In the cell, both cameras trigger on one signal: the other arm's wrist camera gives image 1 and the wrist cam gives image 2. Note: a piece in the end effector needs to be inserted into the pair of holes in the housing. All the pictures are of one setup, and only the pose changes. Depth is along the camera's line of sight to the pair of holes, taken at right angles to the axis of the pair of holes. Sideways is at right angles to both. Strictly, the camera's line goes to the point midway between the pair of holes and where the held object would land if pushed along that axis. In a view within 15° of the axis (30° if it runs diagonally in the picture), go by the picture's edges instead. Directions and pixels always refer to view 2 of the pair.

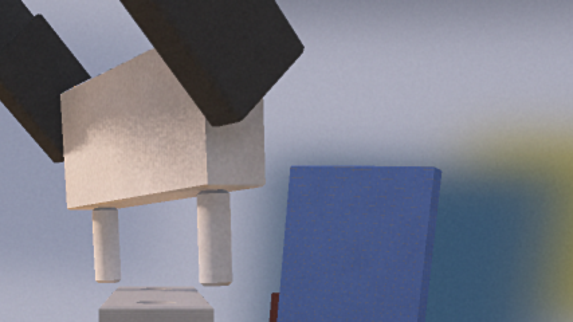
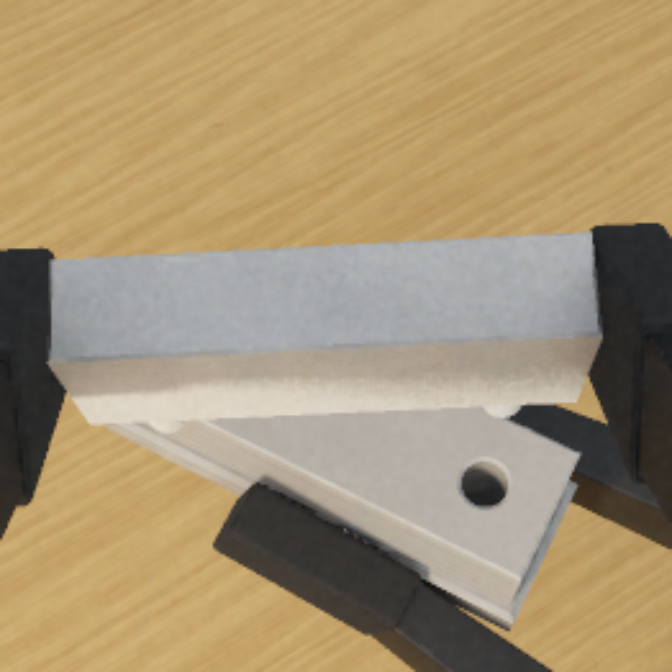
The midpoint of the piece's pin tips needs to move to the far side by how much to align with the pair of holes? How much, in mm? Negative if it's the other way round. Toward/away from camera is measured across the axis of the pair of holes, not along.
0.0

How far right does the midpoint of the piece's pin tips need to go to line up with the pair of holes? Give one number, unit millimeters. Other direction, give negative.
0.1

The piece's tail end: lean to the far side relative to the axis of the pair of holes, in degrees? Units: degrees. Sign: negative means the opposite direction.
-2
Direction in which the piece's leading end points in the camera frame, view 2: [0.07, 0.35, 0.93]

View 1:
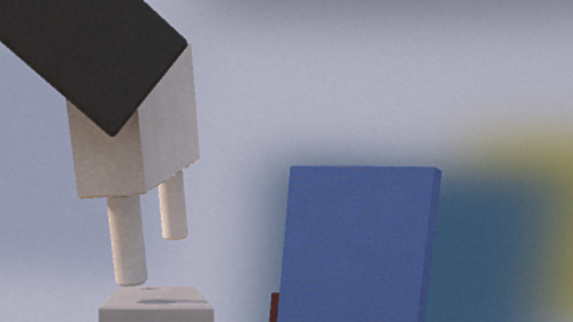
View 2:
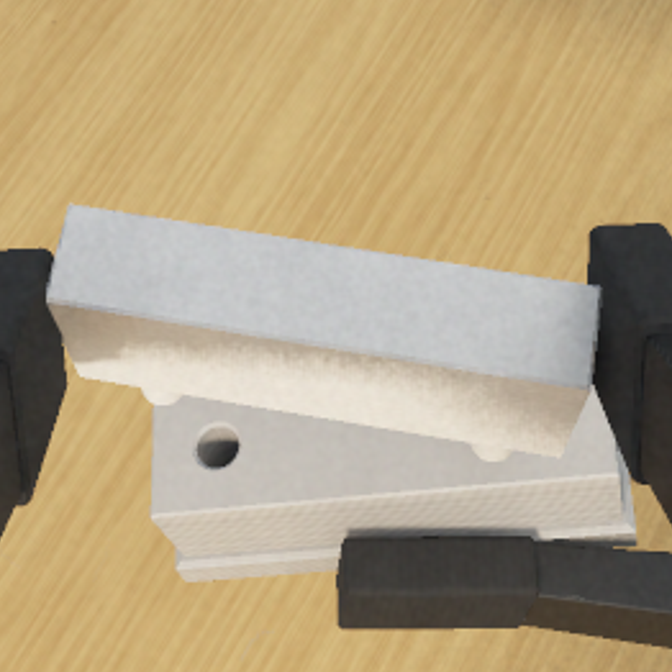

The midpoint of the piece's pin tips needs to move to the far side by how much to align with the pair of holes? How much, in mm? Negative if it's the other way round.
-1.8

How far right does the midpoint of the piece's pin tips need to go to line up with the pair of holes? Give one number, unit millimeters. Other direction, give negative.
4.5

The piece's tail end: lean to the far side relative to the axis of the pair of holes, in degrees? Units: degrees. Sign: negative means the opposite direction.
-9
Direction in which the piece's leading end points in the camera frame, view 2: [0.04, 0.38, 0.92]

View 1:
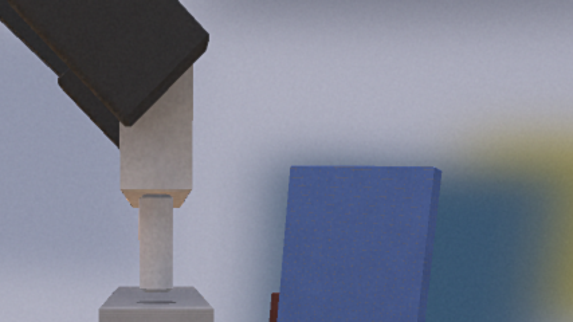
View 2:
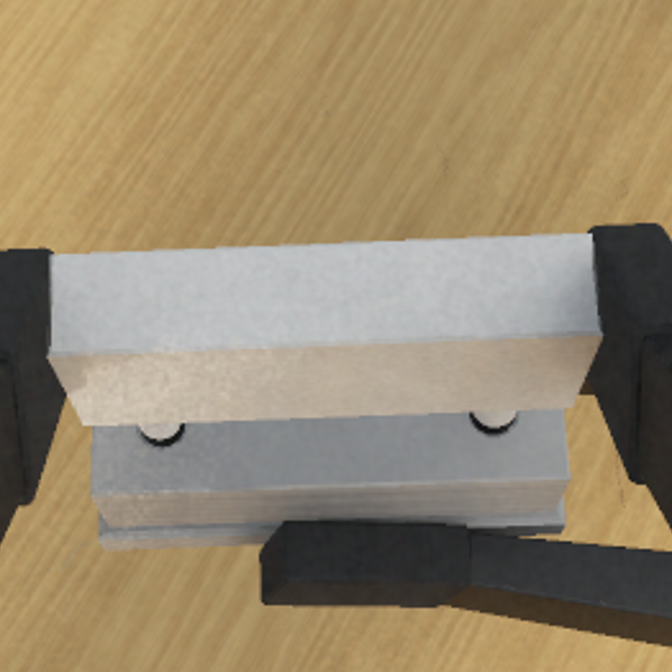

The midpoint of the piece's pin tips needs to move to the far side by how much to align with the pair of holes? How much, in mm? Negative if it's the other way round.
0.0

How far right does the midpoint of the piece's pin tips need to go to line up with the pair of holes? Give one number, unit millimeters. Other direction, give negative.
0.0

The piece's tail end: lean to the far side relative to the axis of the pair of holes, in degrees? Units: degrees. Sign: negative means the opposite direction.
0
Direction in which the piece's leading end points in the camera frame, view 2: [0.04, 0.38, 0.92]
